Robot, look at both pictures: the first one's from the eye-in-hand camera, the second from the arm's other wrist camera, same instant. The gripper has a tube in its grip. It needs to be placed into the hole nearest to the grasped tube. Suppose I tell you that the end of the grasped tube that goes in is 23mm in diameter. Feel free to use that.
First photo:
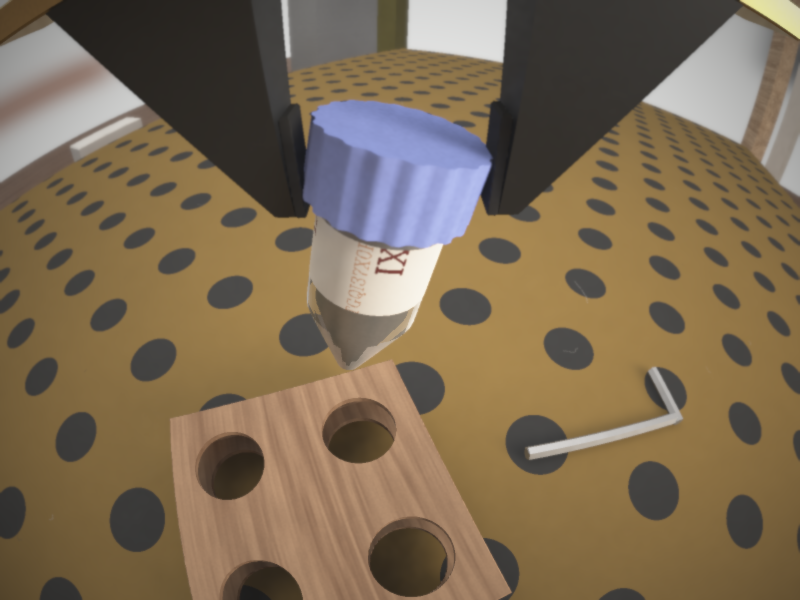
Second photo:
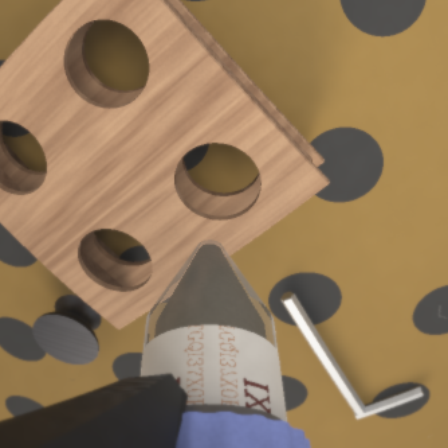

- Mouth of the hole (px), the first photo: x=358, y=429
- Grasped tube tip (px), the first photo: x=348, y=360
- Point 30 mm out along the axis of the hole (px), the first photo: x=351, y=375
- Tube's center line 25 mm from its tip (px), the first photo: x=365, y=285
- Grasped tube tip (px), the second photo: x=210, y=249
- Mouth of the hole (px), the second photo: x=217, y=183
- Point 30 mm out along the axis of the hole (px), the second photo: x=205, y=245
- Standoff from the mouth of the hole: 34 mm
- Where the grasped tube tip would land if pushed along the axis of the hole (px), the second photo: x=222, y=178
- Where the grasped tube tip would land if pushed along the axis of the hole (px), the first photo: x=356, y=424
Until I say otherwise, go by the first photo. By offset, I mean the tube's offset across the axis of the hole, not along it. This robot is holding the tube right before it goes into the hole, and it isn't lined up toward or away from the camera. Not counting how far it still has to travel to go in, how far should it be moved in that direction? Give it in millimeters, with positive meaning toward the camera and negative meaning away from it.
+2 mm
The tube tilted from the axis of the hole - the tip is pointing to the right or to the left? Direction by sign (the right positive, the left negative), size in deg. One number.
-12
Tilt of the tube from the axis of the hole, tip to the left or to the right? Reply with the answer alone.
Left
